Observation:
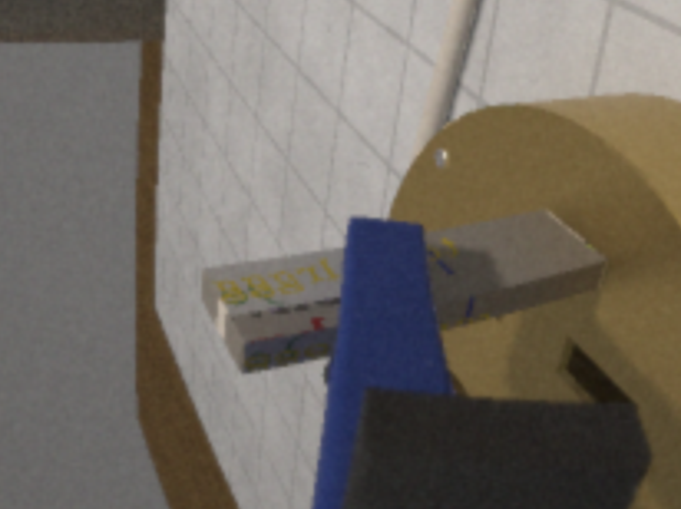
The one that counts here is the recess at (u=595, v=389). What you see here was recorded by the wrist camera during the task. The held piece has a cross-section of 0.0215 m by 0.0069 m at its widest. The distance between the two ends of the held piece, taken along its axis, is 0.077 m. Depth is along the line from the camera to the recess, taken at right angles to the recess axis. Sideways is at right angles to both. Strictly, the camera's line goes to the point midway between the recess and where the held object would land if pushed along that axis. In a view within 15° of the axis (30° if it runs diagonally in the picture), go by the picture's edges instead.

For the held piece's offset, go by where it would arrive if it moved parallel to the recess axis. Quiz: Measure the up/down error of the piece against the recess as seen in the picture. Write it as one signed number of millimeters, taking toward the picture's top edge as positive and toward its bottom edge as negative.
+31 mm
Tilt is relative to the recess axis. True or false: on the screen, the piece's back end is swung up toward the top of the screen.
False
